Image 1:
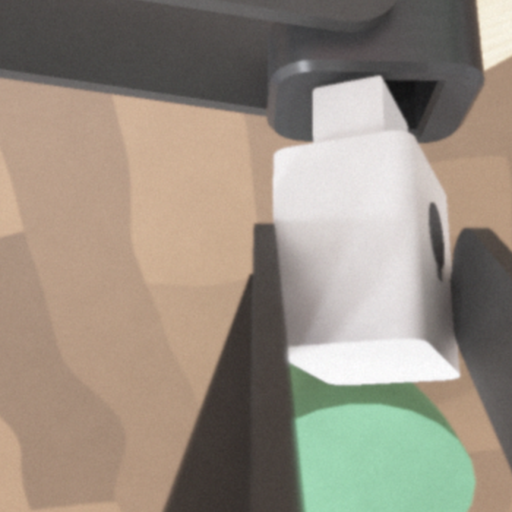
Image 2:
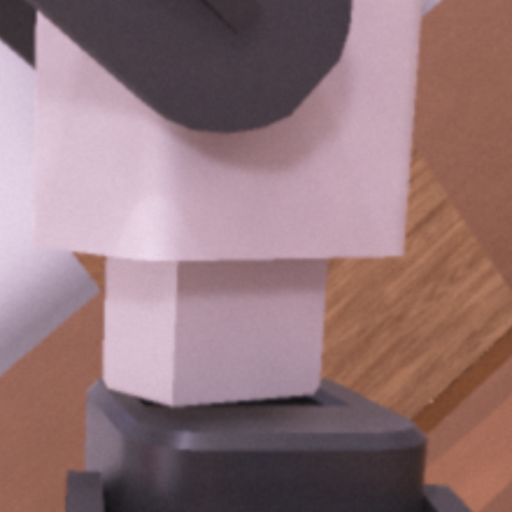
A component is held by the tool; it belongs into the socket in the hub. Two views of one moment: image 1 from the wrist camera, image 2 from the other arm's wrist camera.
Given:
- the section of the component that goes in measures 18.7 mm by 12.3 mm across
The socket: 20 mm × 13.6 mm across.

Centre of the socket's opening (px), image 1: (391, 109)
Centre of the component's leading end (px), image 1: (361, 105)
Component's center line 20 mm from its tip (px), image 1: (365, 207)
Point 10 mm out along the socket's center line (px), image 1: (393, 158)
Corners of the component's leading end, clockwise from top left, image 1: (315, 88), (380, 75), (404, 120), (344, 130)
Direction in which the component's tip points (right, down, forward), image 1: [0.02, -0.93, 0.37]
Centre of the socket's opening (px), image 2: (231, 393)
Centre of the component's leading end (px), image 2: (210, 391)
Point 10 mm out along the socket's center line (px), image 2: (236, 301)
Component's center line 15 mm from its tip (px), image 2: (217, 245)
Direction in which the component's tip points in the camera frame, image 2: [-0.02, 0.98, 0.20]
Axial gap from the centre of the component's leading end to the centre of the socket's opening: 1.3 mm
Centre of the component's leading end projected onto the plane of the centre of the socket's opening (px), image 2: (210, 403)
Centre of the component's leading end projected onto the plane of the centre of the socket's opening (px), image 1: (361, 98)
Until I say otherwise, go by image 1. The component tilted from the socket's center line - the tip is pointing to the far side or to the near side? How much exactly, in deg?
0°
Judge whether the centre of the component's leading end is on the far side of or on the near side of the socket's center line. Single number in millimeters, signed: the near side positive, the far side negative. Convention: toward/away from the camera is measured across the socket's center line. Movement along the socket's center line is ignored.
4.9
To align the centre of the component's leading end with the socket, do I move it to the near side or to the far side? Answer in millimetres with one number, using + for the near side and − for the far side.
-4.9
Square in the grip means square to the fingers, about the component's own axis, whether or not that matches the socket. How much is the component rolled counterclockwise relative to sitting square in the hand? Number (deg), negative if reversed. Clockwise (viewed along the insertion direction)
24
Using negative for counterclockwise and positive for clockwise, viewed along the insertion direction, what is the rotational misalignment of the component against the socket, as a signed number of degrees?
-24°
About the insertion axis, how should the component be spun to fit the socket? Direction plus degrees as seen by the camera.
CW 24°
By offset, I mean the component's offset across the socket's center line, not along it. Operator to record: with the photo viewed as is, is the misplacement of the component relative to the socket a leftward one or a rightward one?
Leftward
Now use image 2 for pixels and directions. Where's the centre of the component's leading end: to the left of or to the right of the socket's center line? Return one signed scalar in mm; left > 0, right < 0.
2.2
